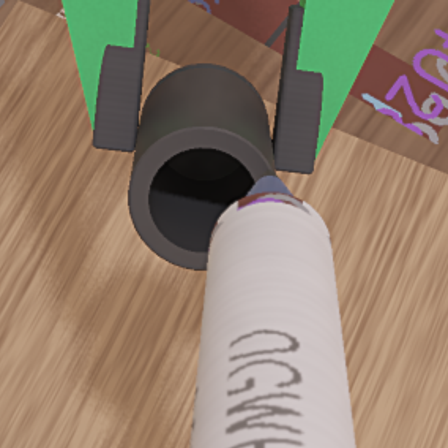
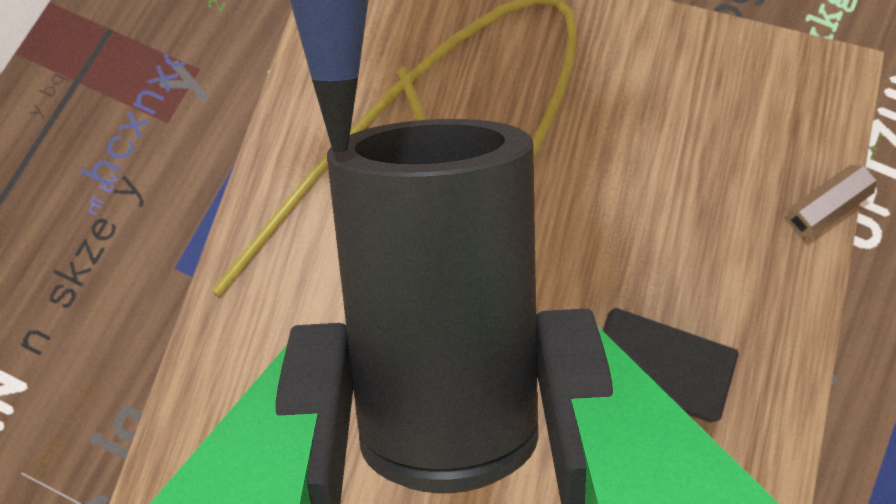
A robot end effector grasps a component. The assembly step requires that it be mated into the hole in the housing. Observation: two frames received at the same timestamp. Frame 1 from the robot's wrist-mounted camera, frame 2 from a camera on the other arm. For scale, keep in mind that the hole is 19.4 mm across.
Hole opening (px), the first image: x=203, y=201
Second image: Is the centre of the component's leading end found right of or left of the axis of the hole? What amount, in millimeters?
Left, 11.3 mm
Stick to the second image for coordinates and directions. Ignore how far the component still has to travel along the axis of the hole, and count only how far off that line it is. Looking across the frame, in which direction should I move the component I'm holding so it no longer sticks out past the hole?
To the right.
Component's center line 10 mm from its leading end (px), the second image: x=334, y=66
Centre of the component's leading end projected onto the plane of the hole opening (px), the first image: x=269, y=171
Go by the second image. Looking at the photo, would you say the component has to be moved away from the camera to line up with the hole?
Yes
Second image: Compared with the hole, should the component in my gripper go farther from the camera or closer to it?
It should go farther from the camera.
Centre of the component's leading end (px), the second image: x=340, y=150
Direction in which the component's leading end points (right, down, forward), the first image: [-0.01, -0.47, 0.88]
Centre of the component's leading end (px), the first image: x=269, y=174
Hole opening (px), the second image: x=429, y=142
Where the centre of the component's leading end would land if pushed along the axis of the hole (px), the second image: x=341, y=162
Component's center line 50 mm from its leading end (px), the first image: x=270, y=289
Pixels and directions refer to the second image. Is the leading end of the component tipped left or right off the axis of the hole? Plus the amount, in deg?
Left, 2.0°
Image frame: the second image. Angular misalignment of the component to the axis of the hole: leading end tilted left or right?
Left
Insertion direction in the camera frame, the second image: [0.06, 0.92, 0.38]
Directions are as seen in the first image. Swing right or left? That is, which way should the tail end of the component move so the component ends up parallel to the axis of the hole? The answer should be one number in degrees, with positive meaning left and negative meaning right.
-2.0
